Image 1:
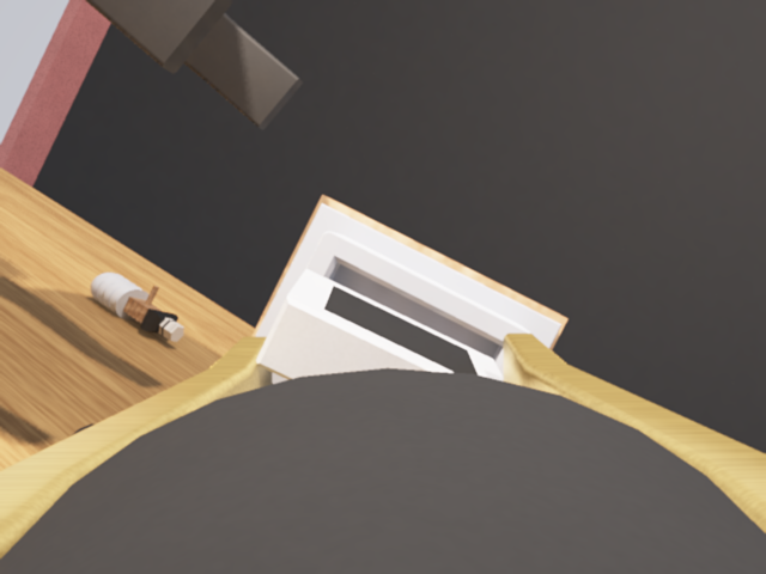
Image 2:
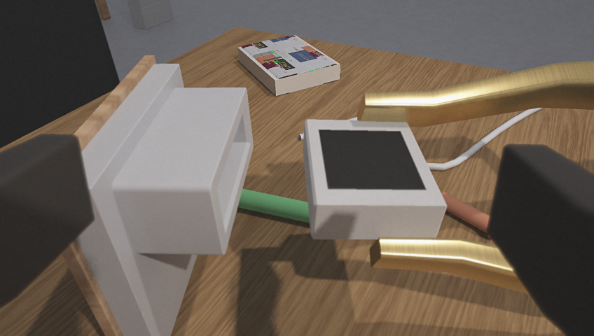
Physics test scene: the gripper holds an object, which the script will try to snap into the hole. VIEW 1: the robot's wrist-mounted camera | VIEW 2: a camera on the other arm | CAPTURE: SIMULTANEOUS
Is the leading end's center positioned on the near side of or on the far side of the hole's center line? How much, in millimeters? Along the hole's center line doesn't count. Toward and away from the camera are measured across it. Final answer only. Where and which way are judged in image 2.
near side, 1.4 mm
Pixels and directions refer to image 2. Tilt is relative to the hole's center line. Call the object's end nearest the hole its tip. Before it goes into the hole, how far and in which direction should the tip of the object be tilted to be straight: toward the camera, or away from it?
8° away from the camera
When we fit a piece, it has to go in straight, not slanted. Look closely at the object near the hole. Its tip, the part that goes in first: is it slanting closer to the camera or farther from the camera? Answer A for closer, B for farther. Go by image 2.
A
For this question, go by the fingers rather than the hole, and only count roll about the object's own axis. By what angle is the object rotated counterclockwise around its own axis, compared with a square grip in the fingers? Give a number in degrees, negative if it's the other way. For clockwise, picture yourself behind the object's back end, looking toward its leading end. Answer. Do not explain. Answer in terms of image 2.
-27
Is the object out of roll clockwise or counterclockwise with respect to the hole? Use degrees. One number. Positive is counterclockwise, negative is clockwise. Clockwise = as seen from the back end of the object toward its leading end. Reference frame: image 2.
0
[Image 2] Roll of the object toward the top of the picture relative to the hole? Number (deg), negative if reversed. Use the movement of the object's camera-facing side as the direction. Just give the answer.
0
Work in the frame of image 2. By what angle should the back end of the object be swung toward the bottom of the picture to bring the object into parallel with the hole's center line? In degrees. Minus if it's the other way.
0
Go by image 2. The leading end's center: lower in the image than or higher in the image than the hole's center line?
lower
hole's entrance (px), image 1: (406, 330)
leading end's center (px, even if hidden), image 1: (386, 340)
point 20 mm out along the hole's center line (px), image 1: (404, 336)
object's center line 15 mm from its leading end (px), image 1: (387, 354)
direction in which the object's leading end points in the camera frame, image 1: [0.00, -0.15, 0.99]
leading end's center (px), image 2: (307, 173)
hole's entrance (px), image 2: (236, 162)
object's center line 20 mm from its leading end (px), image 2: (360, 173)
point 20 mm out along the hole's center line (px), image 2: (289, 162)
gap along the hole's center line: 26.9 mm
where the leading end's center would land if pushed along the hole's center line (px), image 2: (235, 172)
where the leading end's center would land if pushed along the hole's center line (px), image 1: (392, 332)
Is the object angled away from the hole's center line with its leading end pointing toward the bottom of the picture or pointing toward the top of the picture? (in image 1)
up
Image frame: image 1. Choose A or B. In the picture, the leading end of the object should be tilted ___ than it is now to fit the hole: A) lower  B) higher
A
